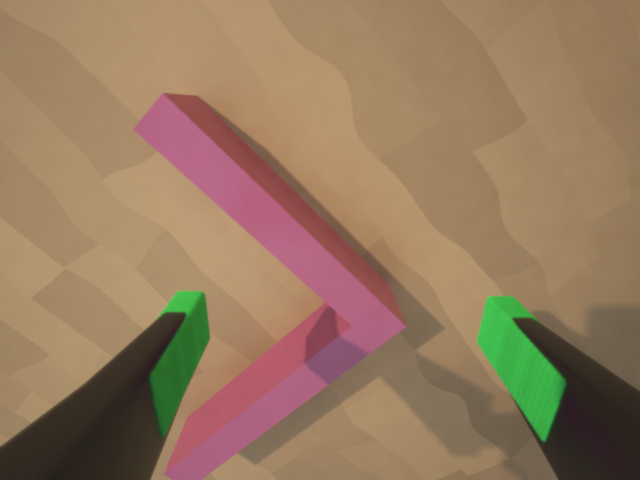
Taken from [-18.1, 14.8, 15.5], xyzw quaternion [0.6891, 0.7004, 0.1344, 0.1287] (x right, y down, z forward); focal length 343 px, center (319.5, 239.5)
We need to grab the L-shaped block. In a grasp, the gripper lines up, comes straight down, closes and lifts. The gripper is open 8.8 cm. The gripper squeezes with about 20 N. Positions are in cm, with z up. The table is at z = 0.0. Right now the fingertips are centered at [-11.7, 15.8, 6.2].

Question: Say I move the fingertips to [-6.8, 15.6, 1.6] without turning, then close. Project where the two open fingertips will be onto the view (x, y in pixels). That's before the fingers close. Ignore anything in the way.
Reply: [241, 347] and [418, 349]

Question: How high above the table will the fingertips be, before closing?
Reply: 1.6 cm

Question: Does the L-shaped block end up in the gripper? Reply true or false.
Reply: true

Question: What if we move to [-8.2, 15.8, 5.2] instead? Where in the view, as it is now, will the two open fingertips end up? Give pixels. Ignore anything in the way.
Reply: [224, 378] and [453, 381]

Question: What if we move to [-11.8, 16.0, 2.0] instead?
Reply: [241, 258] and [443, 262]

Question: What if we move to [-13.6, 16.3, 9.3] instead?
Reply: [182, 322] and [584, 328]

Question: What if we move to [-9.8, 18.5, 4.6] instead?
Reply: [296, 334] and [523, 337]

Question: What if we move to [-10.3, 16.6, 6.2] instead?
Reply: [237, 351] and [497, 355]

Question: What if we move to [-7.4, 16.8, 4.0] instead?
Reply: [257, 372] and [463, 375]

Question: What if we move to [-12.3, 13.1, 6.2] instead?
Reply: [119, 297] and [399, 302]

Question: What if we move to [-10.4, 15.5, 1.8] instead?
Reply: [232, 286] and [426, 289]
